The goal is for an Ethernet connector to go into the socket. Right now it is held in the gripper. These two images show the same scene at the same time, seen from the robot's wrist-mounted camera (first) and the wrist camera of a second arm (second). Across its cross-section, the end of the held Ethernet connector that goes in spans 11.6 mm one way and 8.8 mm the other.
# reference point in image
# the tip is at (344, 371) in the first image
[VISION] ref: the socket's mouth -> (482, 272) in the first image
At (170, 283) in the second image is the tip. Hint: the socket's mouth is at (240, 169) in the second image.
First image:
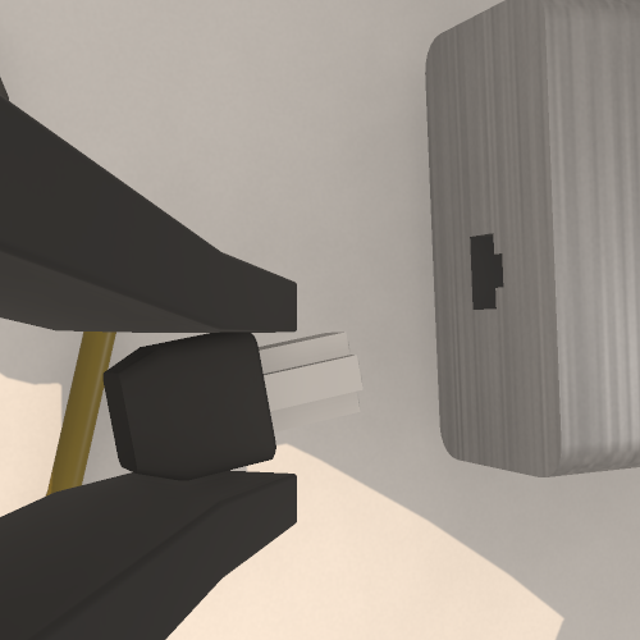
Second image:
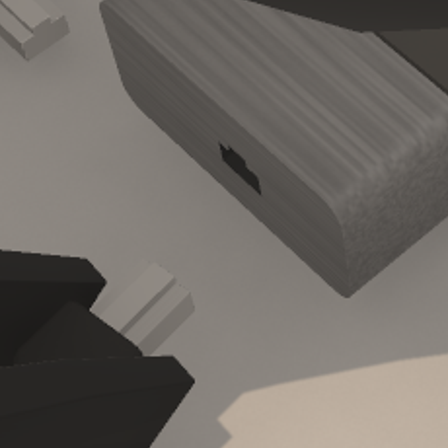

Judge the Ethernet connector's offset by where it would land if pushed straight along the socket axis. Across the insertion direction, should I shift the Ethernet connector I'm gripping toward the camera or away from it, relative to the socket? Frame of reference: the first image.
I should shift it away from the camera.
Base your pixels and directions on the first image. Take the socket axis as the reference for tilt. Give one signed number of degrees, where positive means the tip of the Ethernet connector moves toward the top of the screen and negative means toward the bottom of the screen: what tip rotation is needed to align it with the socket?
-8
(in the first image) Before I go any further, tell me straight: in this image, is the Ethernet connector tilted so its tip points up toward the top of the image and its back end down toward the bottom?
Yes
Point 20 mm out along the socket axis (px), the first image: (369, 276)
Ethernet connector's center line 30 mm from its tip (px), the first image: (148, 415)
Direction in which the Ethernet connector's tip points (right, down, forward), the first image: [0.92, -0.19, 0.33]
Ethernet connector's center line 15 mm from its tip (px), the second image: (112, 340)
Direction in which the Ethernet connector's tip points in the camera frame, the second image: [0.61, -0.67, 0.42]
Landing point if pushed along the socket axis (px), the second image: (283, 195)
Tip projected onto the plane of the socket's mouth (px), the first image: (507, 360)
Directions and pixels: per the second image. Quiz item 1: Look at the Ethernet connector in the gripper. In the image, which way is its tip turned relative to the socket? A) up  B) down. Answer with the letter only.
A
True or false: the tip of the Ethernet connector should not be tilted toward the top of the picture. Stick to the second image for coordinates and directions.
True
